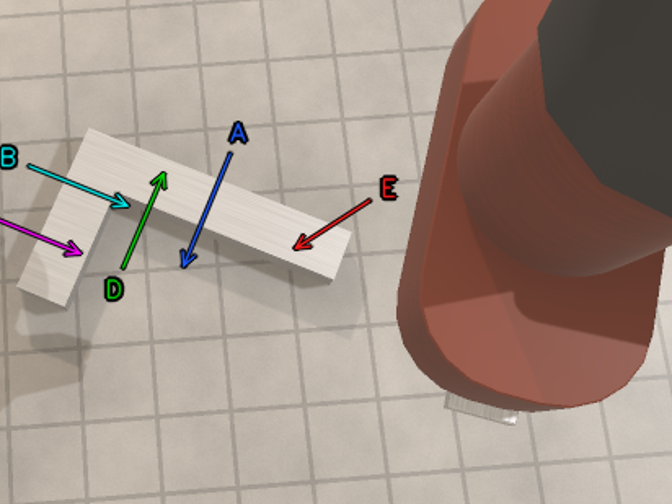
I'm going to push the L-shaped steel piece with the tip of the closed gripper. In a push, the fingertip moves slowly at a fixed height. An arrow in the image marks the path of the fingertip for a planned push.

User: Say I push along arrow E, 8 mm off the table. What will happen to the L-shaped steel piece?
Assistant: It slides, and turns clockwise by about 15° (seen from above).
